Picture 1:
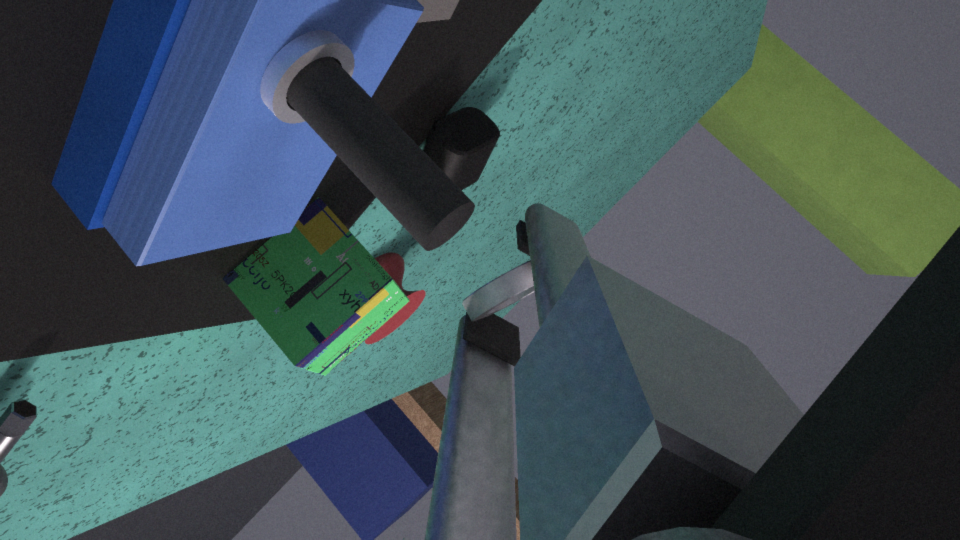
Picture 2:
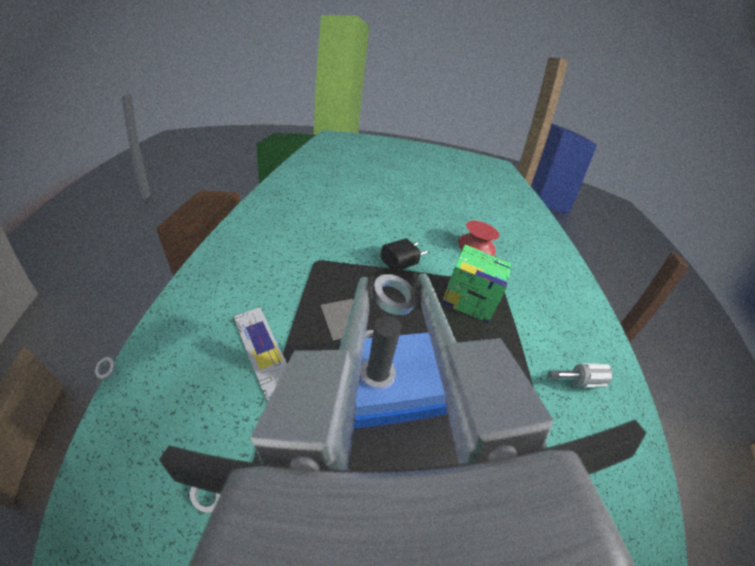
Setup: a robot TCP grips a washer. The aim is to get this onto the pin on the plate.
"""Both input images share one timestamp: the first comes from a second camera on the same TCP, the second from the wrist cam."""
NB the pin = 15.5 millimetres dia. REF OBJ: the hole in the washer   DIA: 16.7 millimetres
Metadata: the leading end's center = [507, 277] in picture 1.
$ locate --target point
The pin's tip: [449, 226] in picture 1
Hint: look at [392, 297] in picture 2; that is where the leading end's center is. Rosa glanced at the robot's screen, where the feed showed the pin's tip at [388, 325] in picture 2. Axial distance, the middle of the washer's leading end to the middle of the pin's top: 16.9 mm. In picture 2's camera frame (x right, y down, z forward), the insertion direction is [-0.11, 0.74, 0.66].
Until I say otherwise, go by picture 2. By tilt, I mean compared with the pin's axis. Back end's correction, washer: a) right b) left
b

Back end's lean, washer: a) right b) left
a

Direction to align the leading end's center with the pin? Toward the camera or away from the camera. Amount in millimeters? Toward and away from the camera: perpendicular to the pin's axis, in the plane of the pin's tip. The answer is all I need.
toward, 5.9 mm

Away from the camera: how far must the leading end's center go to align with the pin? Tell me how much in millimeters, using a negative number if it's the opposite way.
-5.9
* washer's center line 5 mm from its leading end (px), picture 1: [518, 296]
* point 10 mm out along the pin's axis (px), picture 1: [479, 257]
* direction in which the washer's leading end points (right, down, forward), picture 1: [-0.47, -0.87, 0.13]
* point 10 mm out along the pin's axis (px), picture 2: [390, 314]
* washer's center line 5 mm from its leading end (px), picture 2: [396, 291]
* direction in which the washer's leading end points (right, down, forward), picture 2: [-0.37, 0.68, 0.63]
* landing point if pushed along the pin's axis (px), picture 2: [388, 318]
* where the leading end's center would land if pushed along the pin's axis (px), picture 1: [459, 227]

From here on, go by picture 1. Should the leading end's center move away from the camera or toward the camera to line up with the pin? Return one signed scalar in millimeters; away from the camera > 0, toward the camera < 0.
-5.7

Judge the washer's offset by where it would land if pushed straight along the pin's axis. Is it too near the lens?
No
